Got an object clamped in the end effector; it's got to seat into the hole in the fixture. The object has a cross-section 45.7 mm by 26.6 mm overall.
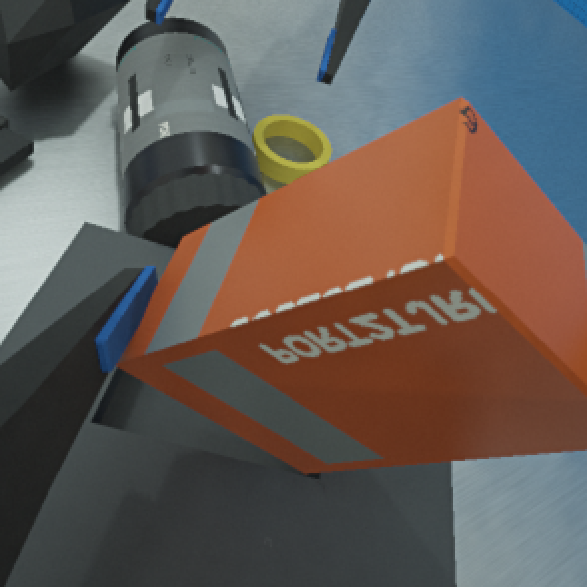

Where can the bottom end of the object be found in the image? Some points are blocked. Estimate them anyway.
(241, 355)
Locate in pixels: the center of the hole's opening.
(228, 384)
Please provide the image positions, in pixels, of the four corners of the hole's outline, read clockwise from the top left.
(148, 301), (336, 355), (320, 479), (90, 422)
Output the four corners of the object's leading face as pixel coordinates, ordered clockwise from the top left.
(182, 242), (330, 350), (300, 468), (117, 363)
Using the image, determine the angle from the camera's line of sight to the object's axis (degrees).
39
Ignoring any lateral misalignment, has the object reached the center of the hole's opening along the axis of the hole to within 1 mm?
no
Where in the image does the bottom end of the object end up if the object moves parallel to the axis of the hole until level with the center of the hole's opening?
(218, 409)
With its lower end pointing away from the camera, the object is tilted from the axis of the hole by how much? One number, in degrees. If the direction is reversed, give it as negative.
6
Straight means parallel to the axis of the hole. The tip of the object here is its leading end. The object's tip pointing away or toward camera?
away
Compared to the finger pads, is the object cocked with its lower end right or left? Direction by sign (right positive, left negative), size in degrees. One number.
-49
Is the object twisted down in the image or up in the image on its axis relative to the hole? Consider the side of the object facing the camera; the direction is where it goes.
up
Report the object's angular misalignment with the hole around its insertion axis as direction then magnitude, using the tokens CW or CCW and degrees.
CW 2
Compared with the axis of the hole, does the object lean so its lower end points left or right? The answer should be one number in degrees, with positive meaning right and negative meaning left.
-30
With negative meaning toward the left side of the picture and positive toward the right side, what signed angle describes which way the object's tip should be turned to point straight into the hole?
+30°
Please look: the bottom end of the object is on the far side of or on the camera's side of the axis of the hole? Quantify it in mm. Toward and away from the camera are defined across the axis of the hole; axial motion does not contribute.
6.0 mm to the camera's side
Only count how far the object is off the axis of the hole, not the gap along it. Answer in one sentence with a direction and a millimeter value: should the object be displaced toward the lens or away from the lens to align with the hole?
It should be displaced 6.0 mm away from the lens.
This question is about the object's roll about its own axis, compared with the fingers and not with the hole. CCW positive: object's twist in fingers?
-16°
